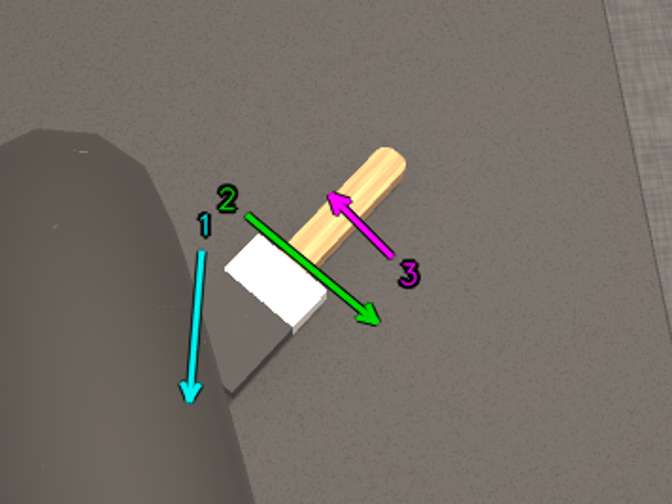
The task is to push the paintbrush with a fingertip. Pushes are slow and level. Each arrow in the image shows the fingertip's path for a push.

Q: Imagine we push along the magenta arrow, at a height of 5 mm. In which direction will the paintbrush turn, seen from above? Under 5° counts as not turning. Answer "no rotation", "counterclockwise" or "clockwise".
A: counterclockwise
